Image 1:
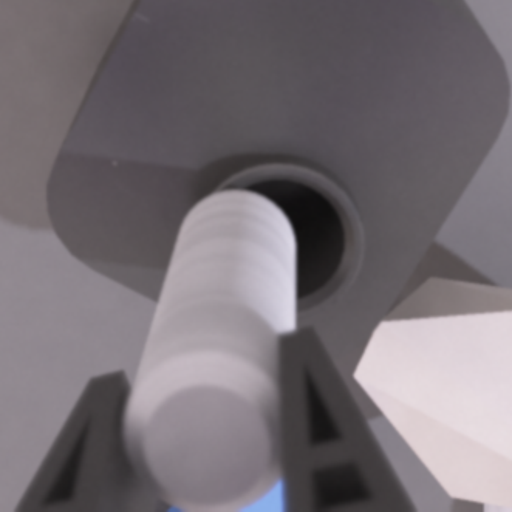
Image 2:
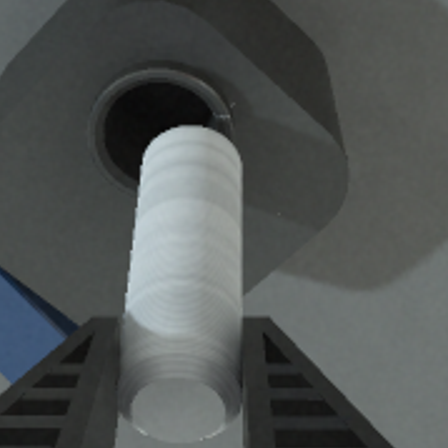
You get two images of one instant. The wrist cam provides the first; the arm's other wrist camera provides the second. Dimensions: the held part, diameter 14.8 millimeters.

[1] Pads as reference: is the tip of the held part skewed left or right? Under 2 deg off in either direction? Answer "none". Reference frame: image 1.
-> none
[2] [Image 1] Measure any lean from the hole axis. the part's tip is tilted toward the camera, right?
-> no
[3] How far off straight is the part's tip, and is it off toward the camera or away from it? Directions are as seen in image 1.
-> 7°, away from the camera
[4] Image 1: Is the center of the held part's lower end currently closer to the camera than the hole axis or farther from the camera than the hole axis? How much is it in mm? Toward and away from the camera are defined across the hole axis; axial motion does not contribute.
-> 1.3 mm closer
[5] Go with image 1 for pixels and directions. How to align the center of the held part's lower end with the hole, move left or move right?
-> right
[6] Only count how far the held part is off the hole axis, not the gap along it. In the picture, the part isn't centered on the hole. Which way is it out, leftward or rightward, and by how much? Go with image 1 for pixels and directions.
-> Leftward, 5.4 mm
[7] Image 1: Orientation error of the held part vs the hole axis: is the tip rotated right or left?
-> right
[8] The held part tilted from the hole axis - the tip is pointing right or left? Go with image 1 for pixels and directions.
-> right
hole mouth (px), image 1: (278, 245)
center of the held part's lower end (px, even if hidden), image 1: (237, 242)
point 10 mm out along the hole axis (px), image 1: (279, 283)
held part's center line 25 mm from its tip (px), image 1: (225, 320)
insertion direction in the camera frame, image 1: [0.04, -0.22, 0.98]
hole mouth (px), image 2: (160, 138)
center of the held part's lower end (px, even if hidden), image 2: (192, 160)
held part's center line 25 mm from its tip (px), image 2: (186, 266)
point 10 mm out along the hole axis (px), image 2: (156, 169)
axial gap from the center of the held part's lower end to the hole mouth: 1.9 mm
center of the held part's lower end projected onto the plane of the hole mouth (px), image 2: (192, 154)
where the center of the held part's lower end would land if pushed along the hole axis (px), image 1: (237, 235)
